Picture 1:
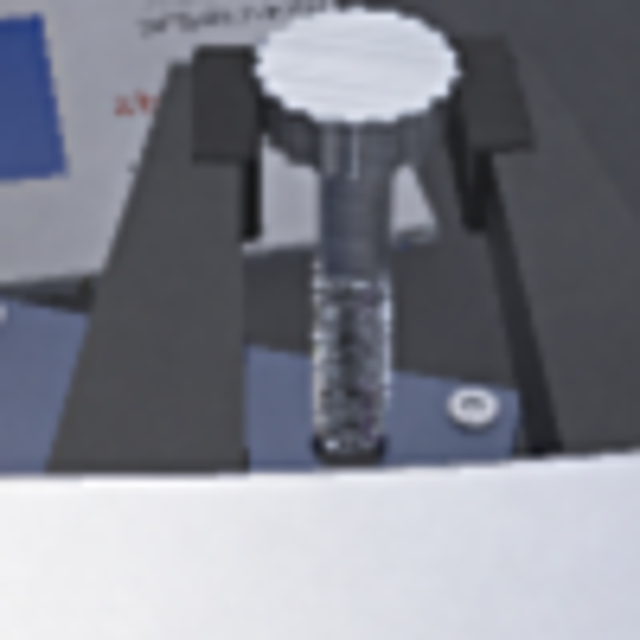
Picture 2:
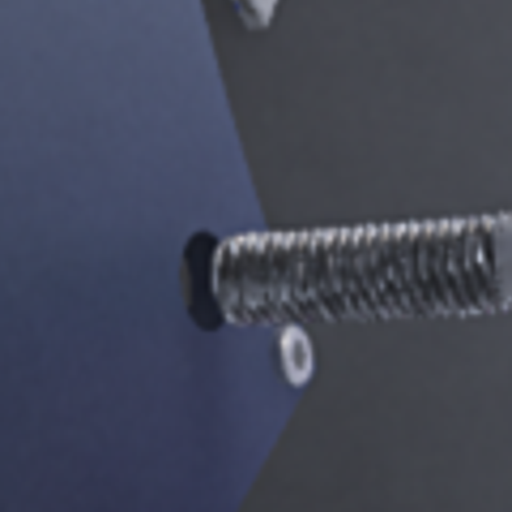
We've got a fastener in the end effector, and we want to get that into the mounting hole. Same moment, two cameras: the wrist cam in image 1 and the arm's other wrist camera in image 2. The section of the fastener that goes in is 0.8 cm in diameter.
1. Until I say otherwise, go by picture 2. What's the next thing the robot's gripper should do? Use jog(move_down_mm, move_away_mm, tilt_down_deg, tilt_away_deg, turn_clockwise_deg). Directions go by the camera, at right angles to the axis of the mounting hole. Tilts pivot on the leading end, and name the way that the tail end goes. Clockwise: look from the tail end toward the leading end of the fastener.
jog(-0.1, 0.1, 0, 0, 0)
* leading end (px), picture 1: (349, 428)
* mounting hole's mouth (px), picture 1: (349, 444)
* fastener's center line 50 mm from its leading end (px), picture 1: (356, 66)
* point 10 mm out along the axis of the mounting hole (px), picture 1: (350, 383)
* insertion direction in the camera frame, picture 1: [0.02, 0.88, 0.48]
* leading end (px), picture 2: (233, 281)
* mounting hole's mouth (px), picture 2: (207, 281)
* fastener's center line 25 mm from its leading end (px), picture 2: (500, 263)
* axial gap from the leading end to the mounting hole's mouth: 3 mm
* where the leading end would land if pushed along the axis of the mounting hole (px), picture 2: (206, 282)
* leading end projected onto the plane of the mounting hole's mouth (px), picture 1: (349, 444)
